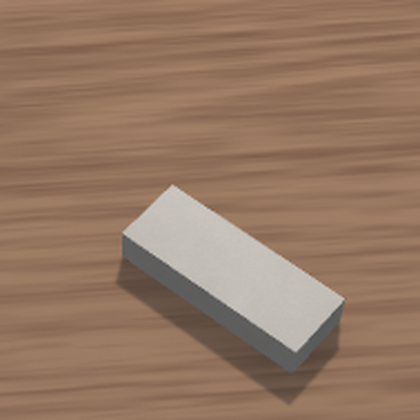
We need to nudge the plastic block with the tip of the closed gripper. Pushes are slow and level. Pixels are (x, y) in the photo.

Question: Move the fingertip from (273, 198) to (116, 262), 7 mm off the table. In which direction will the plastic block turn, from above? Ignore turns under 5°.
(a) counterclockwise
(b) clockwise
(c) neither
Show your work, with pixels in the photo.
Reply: In the photo, it goes mostly left.
The center of mass is at (230, 277).
The push's line passes above the center of mass.
Pushing left, above the center of mass, turns it counterclockwise.
Answer: a
